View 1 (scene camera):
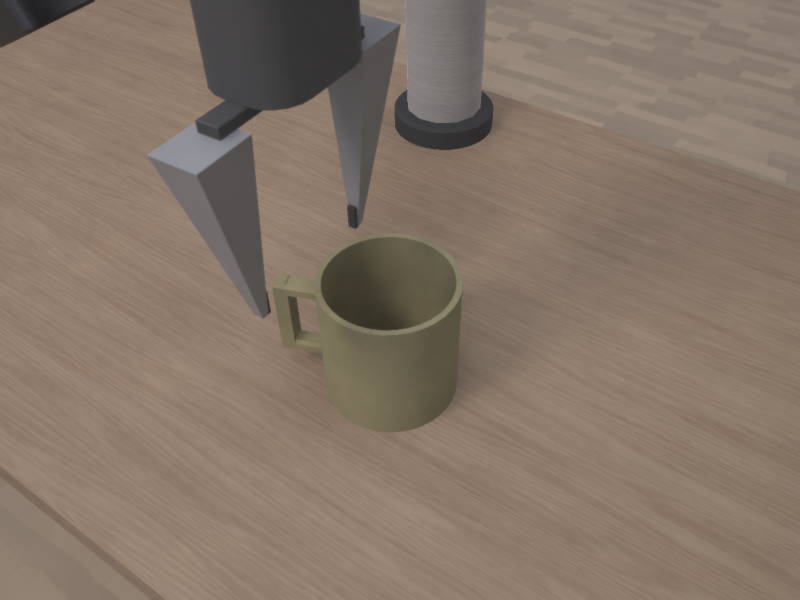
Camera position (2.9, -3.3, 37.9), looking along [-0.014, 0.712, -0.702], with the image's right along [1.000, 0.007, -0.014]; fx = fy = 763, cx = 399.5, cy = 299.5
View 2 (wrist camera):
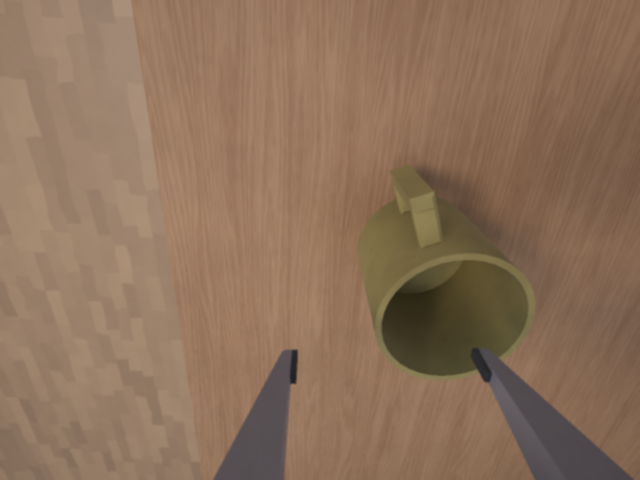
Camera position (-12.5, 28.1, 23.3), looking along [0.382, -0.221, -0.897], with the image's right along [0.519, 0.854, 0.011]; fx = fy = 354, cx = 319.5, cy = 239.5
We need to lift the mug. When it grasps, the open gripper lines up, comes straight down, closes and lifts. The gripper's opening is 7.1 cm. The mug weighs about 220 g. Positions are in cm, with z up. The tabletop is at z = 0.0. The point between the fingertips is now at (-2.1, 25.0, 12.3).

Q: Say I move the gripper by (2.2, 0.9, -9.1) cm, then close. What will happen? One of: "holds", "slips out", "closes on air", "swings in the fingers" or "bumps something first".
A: holds

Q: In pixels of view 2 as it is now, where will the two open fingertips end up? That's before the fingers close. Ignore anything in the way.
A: (334, 268) and (441, 267)

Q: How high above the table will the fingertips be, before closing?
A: 3.2 cm
